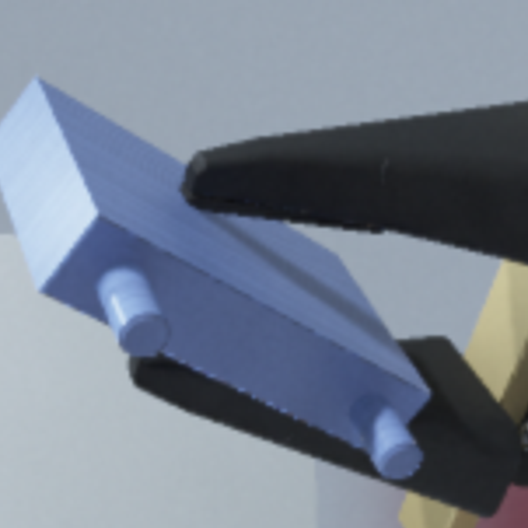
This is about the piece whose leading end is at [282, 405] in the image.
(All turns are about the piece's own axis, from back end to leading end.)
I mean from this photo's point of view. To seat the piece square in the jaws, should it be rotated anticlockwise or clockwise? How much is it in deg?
21 deg anticlockwise

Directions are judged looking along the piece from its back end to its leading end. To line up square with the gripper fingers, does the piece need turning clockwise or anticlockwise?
Clockwise
